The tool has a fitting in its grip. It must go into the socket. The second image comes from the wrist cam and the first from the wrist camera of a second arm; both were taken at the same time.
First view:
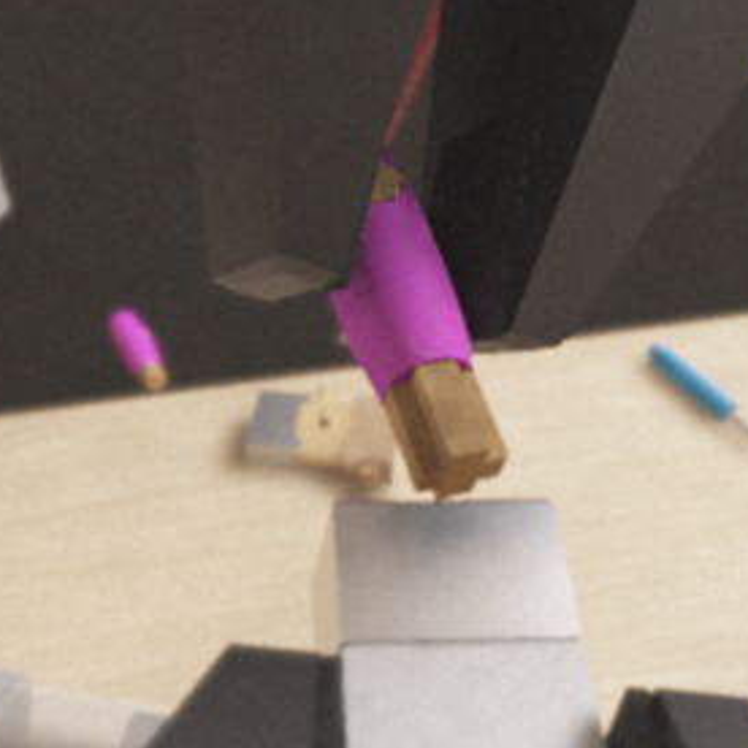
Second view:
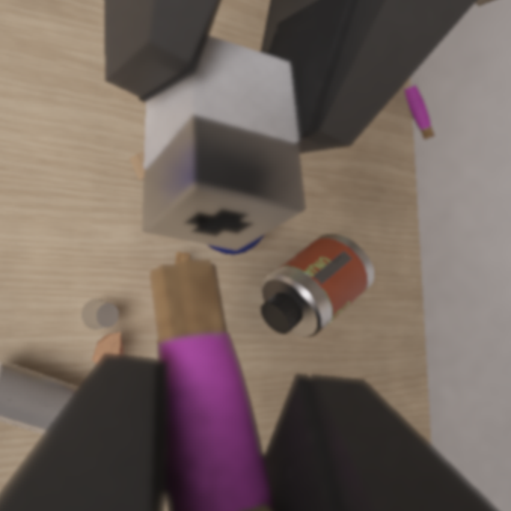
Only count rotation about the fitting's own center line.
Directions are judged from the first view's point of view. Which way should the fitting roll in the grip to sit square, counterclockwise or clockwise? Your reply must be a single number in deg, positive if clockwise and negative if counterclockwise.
25
